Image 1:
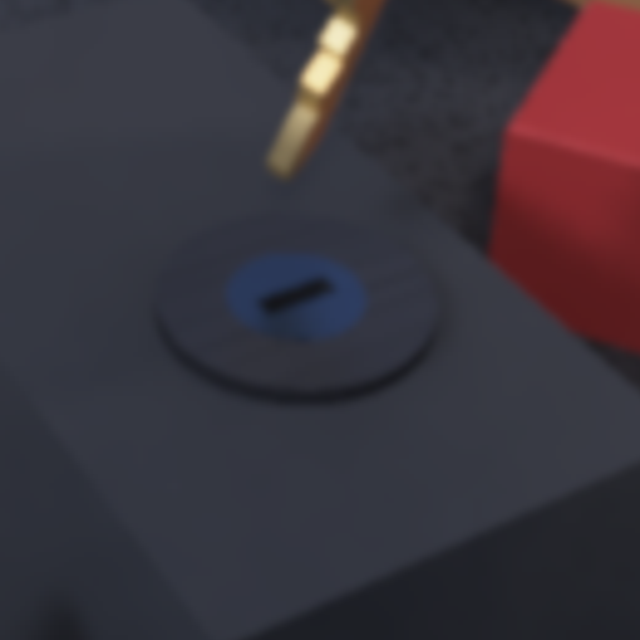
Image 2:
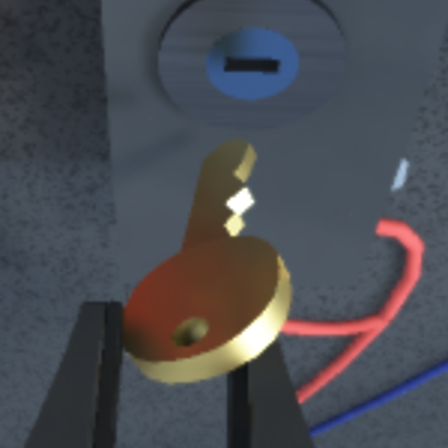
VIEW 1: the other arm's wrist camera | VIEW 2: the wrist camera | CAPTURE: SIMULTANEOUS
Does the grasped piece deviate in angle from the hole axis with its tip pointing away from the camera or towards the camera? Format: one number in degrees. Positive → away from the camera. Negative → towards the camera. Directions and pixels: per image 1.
8

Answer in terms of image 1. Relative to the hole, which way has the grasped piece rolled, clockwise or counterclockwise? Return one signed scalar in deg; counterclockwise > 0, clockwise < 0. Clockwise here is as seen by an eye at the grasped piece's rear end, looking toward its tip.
29

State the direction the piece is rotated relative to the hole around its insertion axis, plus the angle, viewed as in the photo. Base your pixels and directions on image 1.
counterclockwise, 29°

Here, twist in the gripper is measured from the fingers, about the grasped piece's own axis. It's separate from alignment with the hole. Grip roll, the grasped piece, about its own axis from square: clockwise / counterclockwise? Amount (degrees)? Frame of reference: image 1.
Counterclockwise, 28°

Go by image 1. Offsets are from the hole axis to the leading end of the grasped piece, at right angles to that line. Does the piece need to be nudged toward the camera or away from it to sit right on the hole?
Toward it

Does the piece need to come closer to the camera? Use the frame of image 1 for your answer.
Yes.

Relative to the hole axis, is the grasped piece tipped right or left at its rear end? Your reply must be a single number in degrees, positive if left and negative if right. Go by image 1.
-15

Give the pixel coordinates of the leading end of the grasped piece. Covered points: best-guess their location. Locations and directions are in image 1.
[284, 170]

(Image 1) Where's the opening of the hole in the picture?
[296, 295]

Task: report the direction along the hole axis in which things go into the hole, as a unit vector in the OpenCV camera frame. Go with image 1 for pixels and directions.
[-0.03, 0.85, 0.52]

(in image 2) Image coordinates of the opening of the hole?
[252, 64]

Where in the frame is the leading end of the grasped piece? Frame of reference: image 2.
[232, 146]

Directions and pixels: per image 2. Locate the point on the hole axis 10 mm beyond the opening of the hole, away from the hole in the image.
[256, 112]

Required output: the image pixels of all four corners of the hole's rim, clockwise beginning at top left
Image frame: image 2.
[225, 57], [280, 59], [278, 72], [224, 70]

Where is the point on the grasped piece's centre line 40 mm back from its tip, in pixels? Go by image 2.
[195, 353]

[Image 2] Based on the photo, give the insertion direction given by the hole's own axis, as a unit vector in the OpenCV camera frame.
[0.03, -0.70, 0.71]

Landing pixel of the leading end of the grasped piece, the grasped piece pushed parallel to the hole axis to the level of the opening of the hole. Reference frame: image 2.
[231, 100]

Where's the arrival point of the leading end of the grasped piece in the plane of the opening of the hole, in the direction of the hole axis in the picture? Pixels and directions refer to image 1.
[279, 249]
